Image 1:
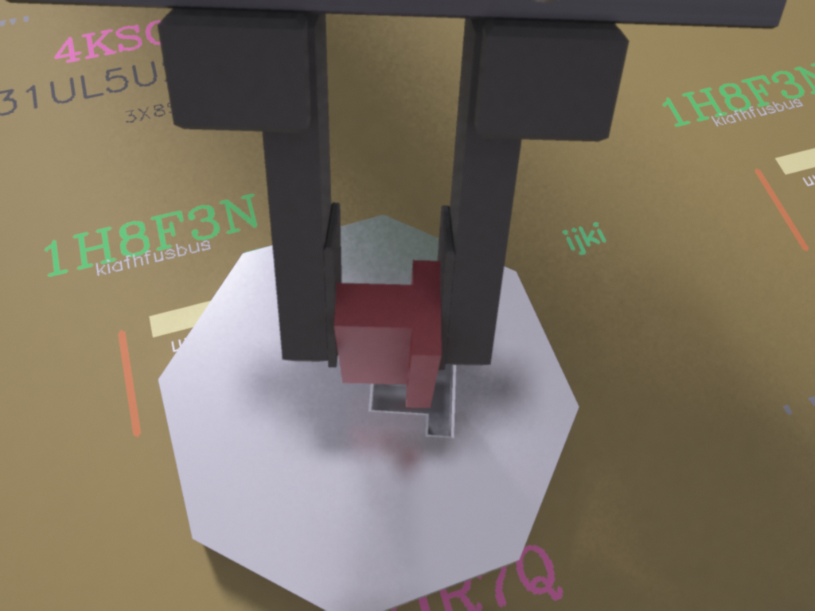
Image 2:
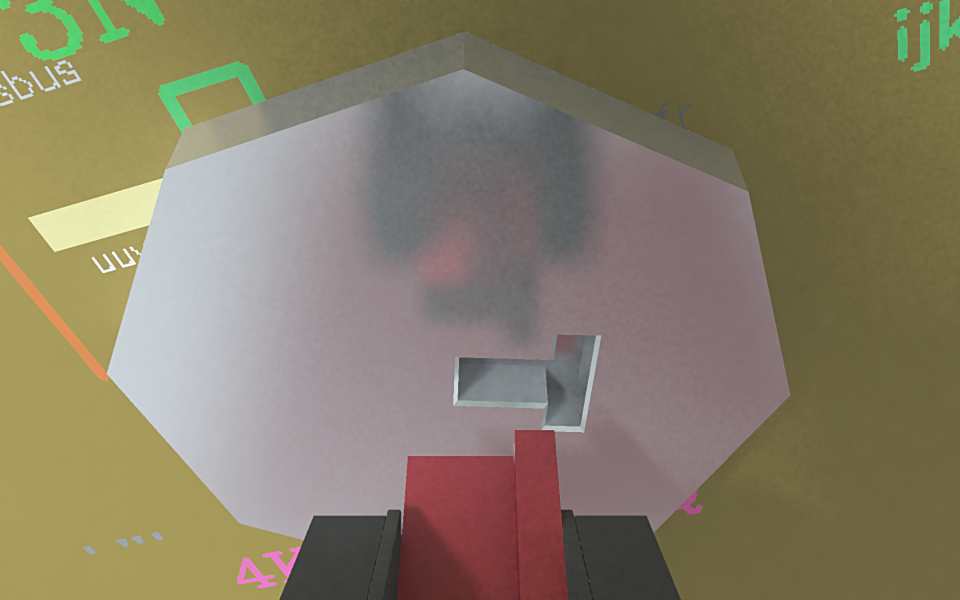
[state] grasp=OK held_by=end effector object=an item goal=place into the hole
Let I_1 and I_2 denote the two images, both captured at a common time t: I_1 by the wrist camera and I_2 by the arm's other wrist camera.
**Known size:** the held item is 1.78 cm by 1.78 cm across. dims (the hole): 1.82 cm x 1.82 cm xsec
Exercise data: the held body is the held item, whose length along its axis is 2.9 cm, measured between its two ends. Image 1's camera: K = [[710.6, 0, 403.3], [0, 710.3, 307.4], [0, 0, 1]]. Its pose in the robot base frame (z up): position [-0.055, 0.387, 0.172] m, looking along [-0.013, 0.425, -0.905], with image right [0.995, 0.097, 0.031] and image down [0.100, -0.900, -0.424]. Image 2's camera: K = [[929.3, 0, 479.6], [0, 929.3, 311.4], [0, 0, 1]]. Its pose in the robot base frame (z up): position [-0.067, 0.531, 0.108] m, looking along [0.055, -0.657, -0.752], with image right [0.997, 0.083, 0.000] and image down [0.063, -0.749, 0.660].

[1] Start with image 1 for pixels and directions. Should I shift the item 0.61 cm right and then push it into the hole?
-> No. Roll the item 3° clockwise, as seen from its rear end. Then make that move, and guide it straight in.
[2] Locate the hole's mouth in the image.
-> (412, 393)
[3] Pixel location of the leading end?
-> (386, 365)
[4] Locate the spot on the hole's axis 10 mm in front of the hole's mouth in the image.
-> (414, 379)
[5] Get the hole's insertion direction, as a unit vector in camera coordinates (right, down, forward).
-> [-0.03, 0.42, 0.91]
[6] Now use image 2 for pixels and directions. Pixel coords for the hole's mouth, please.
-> (523, 384)
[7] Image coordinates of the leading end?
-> (480, 477)
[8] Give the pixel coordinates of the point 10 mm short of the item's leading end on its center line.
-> (480, 544)
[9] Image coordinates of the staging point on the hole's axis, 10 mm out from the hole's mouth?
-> (526, 438)
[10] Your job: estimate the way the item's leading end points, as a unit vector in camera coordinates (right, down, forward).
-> [0.00, -0.66, 0.75]
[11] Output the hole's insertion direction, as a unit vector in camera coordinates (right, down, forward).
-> [0.00, -0.66, 0.75]
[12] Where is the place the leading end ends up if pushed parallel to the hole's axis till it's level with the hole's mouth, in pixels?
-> (480, 381)
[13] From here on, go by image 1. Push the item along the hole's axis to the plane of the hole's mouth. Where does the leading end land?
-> (386, 391)
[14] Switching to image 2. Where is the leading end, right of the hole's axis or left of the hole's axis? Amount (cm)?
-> 0.60 cm left
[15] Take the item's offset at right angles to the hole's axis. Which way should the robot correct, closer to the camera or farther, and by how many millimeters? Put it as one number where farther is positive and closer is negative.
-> +0.7 mm
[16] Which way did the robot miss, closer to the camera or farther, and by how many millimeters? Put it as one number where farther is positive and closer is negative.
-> -0.7 mm
